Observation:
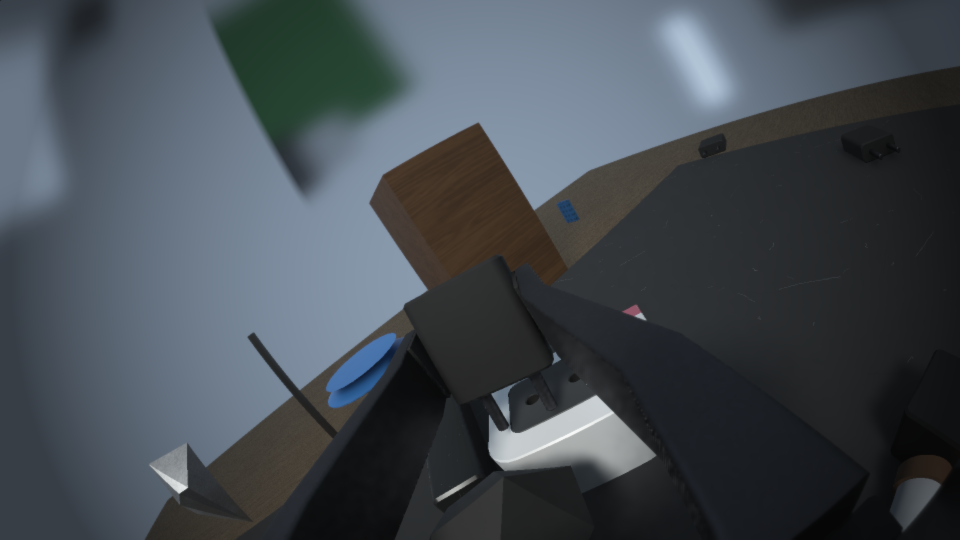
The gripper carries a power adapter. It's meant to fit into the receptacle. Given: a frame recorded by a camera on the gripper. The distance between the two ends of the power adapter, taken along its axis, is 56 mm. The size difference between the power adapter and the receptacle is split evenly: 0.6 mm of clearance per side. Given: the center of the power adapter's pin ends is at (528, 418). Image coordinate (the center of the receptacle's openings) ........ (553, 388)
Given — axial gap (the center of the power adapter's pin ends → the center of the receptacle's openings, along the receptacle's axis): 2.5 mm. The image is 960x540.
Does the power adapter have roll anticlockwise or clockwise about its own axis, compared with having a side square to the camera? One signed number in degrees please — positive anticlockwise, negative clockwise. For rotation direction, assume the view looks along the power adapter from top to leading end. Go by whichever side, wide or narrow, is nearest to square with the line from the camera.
-14

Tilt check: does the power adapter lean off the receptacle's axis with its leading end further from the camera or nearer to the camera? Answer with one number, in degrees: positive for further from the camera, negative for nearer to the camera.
-12

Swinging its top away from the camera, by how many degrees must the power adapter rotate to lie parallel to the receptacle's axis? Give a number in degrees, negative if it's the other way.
-12

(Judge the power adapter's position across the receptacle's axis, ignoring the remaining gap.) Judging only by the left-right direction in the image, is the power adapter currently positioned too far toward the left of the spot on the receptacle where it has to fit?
Yes

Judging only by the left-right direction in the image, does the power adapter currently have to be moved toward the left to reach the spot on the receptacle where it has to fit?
No

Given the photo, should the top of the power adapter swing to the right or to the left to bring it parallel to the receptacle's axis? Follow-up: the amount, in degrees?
left, 6 degrees

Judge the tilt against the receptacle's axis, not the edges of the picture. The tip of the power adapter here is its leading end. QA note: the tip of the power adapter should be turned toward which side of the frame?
Right

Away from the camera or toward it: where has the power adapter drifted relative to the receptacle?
Toward it
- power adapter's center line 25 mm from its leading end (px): (495, 360)
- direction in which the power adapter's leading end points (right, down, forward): [0.47, 0.88, 0.03]
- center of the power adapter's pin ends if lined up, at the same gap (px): (550, 383)
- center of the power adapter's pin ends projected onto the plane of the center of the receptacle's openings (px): (531, 422)
